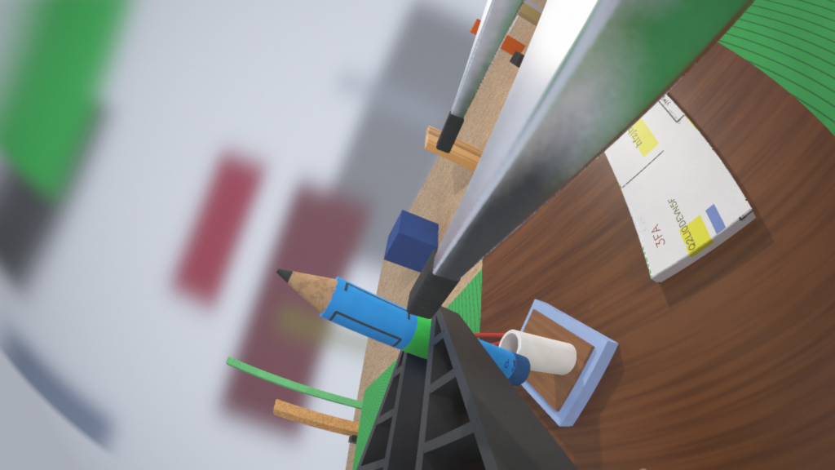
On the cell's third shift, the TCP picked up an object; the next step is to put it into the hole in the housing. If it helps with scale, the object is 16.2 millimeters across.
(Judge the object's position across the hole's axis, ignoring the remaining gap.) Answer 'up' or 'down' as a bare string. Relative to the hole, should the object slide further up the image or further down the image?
up
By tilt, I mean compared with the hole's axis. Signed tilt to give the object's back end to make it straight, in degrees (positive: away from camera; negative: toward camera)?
+7°
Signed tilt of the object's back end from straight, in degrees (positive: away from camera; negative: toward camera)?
-7°
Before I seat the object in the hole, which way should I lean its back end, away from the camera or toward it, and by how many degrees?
Away from the camera, by 7 degrees.
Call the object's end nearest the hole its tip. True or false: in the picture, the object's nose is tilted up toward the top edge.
False
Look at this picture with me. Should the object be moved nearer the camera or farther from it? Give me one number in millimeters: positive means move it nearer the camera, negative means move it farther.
-18 mm
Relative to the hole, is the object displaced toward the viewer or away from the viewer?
Toward the viewer
